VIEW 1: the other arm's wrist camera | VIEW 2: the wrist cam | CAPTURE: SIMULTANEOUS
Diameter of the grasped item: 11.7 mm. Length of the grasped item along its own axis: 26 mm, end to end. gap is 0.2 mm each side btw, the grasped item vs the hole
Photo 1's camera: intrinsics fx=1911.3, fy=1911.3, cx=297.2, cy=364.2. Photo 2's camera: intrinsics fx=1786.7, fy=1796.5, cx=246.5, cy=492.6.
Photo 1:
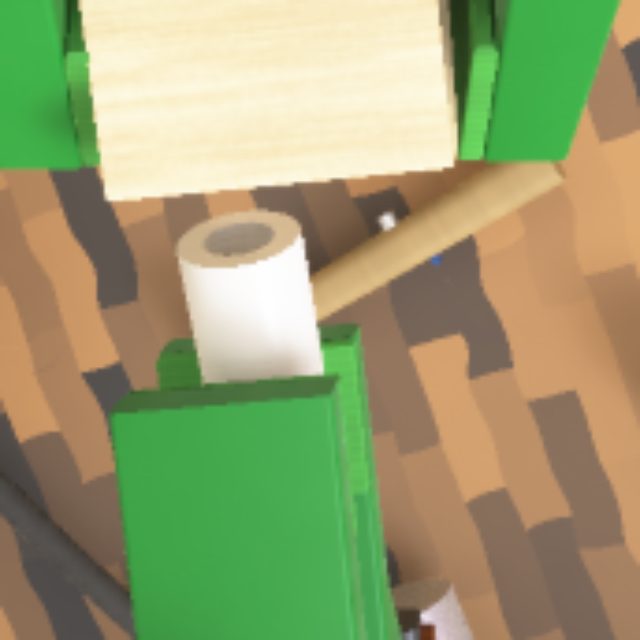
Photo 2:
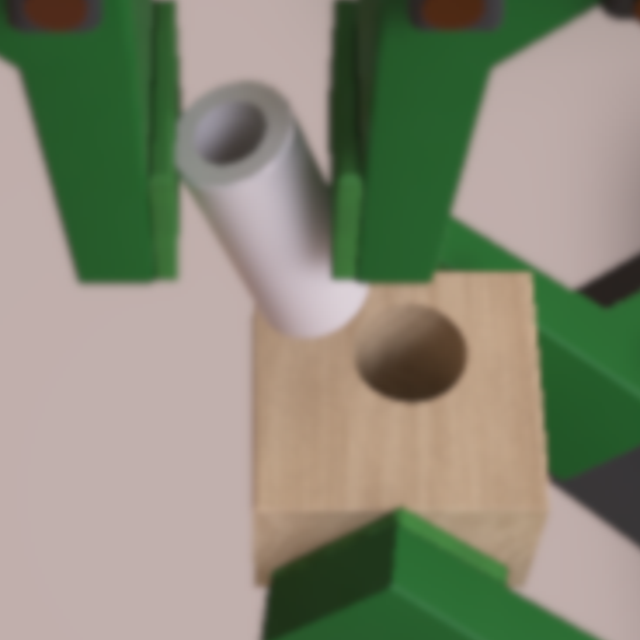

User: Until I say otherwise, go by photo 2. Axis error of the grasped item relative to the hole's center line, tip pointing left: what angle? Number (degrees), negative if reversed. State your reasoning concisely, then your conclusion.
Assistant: Tip at [312, 287]
20 mm back along its center line: [251, 173]
If it were straight, that would be at [319, 165]
The difference has a component of 66.3 px left
At about 11.01 px/mm, that's 66.3 / 11.01 = 6.0 mm
Its tail end leans asin(6.0 / 20) = 17° that way, so its tip points right
Answer: -17
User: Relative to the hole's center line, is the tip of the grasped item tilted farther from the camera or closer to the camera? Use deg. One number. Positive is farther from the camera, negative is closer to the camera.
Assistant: 3
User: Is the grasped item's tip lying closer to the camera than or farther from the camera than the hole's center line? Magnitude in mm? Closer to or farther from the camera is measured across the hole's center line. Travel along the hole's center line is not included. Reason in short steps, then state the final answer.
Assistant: Photo 2: tip at [312, 287], hole at [409, 352]
Photo 1: tip at [238, 238], hole at [249, 170]
Let g be the gap along the axis, d the offset away from photo 2's camera, and s the offset to the right in photo 2
s ≈ -10.5 mm
In photo 2 it looks 5.0 mm out along the axis: 0.52 g + 0.85 d + 0.05 s = 5.0
In photo 1 it looks 6.1 mm out along the axis: 0.99 g + 0.1 s = 6.1
Solving: g = 7.2 mm, d = 2.1 mm
Answer: 2.1 mm farther
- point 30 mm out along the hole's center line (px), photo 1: [288, 503]
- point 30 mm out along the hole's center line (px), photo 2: [436, 176]
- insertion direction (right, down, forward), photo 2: [0.00, 0.45, 0.90]
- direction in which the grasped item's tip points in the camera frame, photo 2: [0.31, 0.42, 0.86]
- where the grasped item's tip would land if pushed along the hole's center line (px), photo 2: [310, 325]
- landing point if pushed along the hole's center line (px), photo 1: [229, 160]
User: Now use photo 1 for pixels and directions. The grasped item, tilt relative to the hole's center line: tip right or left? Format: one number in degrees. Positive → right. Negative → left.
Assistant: -3
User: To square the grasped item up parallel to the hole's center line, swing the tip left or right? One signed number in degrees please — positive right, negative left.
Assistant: 3
